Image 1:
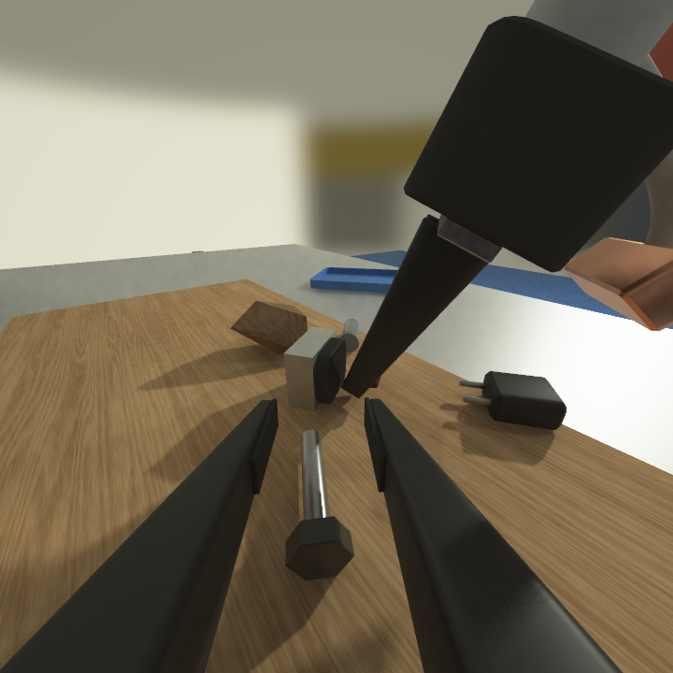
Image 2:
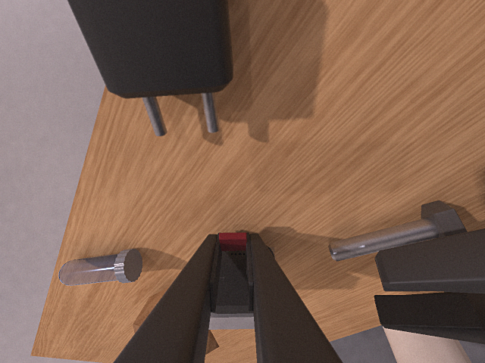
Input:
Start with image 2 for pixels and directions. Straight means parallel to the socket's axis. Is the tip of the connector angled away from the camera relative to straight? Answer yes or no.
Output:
yes

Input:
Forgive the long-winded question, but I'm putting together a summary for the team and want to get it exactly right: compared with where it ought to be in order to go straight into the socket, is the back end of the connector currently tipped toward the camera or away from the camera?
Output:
Toward

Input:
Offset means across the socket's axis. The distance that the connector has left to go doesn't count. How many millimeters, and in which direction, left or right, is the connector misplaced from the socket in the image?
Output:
4 mm, left

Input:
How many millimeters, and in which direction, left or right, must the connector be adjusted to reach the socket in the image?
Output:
4 mm, right
